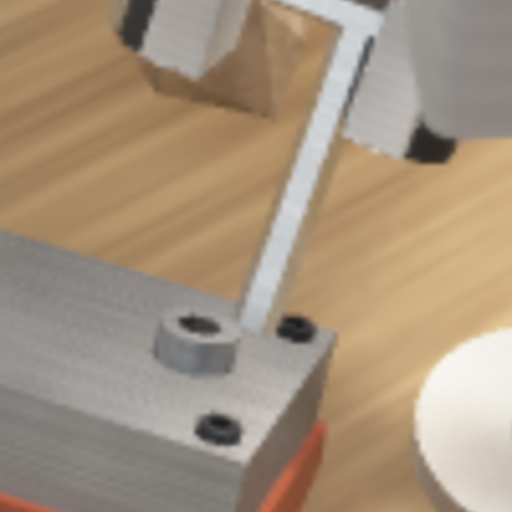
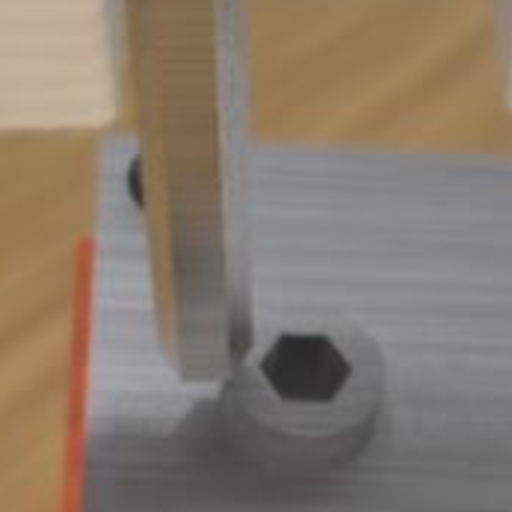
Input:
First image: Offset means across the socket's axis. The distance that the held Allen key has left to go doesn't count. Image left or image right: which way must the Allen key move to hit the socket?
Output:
Image left

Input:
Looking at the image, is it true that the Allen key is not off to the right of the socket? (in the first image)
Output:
No

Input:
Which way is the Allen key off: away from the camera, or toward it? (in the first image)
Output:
toward

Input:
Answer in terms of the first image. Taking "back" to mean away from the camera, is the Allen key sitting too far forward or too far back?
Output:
too far forward

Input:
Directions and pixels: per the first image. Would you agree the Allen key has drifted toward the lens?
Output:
Yes

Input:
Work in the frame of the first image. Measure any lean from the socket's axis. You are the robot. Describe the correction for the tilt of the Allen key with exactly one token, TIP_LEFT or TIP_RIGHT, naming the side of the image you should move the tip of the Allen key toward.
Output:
TIP_RIGHT

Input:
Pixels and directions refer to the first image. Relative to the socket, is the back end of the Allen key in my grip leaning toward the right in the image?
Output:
Yes

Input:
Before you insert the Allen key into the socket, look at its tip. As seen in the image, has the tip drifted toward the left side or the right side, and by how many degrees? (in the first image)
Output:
The left side, 6 degrees
